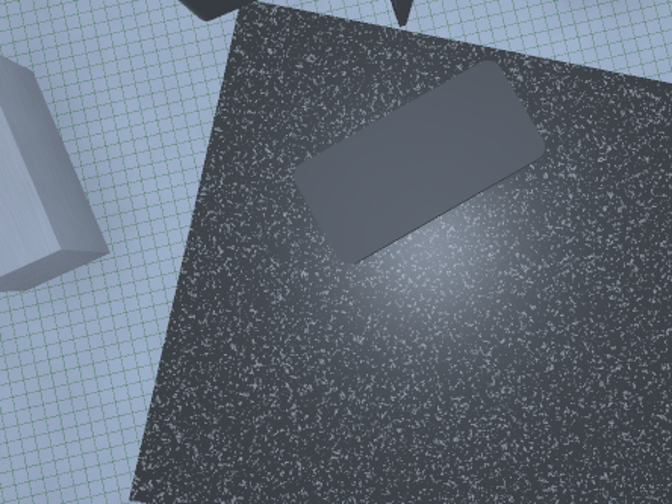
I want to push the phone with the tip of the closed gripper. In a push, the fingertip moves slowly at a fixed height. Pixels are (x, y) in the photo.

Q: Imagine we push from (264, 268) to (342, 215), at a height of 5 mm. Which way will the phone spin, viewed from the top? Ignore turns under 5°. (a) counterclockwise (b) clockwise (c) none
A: c
